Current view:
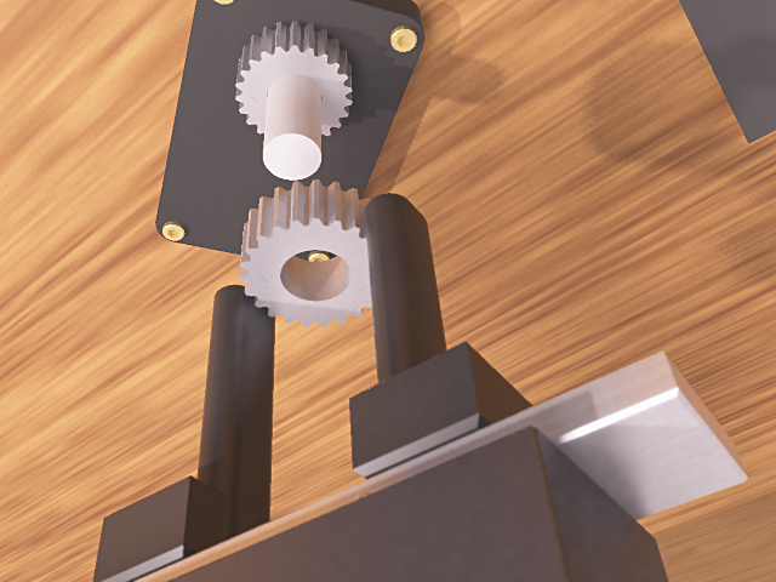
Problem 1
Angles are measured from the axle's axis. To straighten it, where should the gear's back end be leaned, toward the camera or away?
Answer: It should be leaned away from the camera.
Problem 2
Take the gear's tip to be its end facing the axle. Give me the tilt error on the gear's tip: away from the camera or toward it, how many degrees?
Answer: Away from the camera, 2°
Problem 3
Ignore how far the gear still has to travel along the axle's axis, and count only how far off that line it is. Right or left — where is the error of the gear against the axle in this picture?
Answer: Right
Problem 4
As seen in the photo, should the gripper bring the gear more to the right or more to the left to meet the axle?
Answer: It should bring it more to the left.
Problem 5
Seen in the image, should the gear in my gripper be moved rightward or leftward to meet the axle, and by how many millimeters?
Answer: Leftward, 5.1 mm
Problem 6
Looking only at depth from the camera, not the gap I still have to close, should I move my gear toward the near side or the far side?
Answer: Toward the far side.
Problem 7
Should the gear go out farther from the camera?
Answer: Yes
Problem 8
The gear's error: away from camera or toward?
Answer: Toward the camera.
